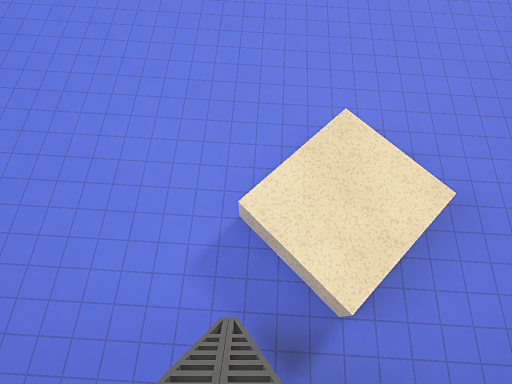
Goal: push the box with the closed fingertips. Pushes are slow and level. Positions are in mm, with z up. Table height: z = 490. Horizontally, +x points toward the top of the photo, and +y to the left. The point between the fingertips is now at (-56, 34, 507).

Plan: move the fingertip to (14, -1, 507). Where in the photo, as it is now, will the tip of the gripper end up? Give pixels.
(293, 201)

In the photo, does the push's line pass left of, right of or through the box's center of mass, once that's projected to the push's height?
Left of it

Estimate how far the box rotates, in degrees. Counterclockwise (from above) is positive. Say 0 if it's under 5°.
-20

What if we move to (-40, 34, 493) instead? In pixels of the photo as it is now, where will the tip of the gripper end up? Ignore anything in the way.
(231, 301)
